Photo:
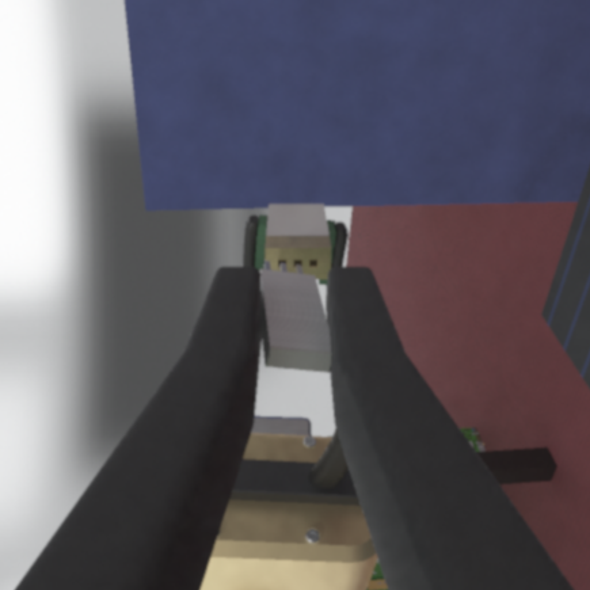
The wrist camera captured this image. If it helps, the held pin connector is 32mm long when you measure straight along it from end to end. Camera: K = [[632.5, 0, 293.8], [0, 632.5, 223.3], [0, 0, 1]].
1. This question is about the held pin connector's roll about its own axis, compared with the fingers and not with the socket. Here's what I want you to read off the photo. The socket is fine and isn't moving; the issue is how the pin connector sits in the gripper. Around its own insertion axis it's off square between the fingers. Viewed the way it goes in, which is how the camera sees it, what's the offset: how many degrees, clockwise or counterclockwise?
12 degrees clockwise
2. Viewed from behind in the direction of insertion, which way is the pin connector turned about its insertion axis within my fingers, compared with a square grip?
Clockwise
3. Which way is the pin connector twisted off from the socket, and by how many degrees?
Clockwise, 12°
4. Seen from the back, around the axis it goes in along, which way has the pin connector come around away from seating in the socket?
Clockwise
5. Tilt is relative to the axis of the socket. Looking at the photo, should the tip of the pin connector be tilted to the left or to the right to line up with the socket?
To the right.
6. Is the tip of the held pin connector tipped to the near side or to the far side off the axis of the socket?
Near side
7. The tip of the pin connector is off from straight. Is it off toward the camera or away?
toward
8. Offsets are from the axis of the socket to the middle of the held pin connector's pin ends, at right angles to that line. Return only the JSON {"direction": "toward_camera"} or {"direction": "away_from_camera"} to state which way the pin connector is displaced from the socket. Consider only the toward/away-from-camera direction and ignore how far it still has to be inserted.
{"direction": "toward_camera"}
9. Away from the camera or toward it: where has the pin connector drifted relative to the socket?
Toward it
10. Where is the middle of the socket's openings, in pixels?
(298, 263)
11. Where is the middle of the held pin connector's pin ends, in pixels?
(282, 265)
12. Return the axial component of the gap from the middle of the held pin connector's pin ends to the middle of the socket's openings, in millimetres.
4 mm
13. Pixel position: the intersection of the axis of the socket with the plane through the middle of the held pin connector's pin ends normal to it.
(298, 271)
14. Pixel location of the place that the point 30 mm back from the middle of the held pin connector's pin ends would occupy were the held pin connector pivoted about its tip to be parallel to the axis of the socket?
(281, 335)
